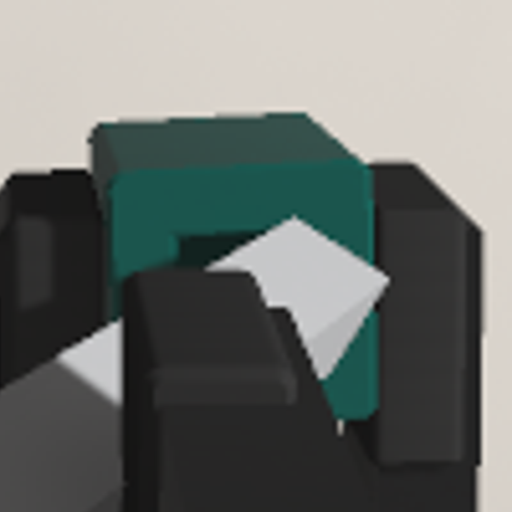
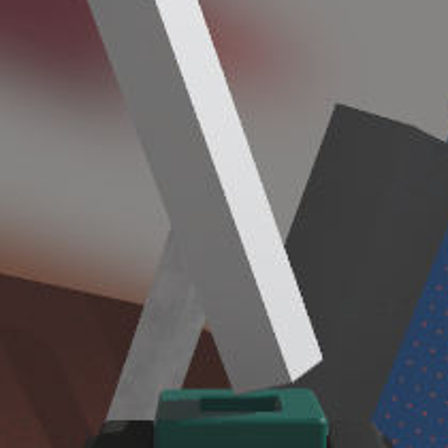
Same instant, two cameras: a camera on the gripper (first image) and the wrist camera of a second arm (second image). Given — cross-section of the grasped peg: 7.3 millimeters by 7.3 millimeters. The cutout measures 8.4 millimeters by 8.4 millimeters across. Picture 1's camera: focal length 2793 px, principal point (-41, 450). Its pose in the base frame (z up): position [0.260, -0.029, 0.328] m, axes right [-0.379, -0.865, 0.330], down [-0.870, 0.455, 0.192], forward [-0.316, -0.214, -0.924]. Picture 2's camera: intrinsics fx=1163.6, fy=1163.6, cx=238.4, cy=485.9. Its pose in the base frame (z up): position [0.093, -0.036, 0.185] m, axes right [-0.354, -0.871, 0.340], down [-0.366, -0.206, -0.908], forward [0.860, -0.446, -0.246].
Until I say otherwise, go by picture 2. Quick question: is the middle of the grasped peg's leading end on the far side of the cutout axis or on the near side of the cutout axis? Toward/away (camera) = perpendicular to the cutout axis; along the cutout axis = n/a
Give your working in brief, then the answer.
Tip at (279, 378), cutout at (238, 403)
Gap along the axis ≈ 2.6 mm
Pushed straight in, it lands at (279, 402)
Its miss has a component of 1.1 px to the far side
Scale that way ≈ 1.79 px/mm
Offset = 1.1 / 1.79 = 0.6 mm
Answer: Far side
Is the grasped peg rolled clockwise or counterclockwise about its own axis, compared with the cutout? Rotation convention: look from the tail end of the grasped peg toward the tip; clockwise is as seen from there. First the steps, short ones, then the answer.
Across its tip, its midline runs from (251, 384) to (308, 371)
Matched to the cutout, that would run from (247, 390) to (312, 366)
So it's rolled about 33° clockwise
Answer: Clockwise
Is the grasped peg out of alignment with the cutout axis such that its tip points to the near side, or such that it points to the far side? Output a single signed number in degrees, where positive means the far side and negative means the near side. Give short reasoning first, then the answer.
If it were straight, the grasped peg would be seen about 80° from end-on
It's seen about 79° from end-on
Its tail end leans 80 - 79 = 1° to the near side, so its tip points to the far side
Answer: +1
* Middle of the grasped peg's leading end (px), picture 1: (313, 294)
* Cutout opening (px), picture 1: (242, 297)
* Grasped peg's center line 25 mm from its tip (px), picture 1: (208, 369)
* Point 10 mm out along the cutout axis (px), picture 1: (256, 323)
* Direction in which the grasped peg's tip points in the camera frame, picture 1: [0.35, -0.22, 0.91]
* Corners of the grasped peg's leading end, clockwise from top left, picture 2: (235, 396), (267, 373), (323, 360), (292, 383)
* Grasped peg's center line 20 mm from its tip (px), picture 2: (214, 196)
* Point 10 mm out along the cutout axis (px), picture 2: (238, 308)
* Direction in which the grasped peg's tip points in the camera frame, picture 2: [0.34, 0.90, 0.26]
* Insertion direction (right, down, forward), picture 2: [0.00, 0.97, 0.26]
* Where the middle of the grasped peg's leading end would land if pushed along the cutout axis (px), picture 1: (308, 288)
